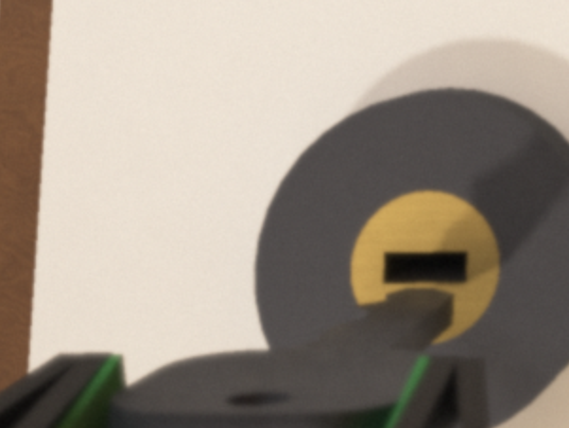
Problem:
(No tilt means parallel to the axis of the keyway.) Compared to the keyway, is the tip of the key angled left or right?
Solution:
Left.
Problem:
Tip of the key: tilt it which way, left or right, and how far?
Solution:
3° to the right
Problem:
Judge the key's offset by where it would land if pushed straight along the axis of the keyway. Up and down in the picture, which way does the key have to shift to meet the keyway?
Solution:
Up
